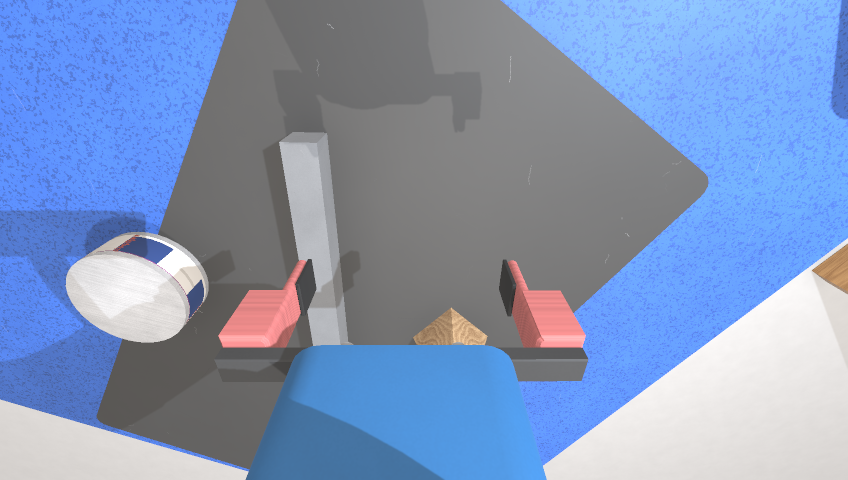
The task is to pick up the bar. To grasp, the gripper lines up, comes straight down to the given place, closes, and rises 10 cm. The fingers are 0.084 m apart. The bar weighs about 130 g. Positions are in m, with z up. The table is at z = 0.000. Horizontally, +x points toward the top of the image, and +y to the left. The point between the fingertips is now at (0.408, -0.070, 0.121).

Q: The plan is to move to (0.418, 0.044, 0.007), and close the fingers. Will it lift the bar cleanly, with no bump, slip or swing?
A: No

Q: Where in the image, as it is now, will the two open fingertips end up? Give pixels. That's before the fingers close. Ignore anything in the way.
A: (194, 172) and (312, 173)

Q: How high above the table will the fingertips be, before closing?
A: 0.007 m
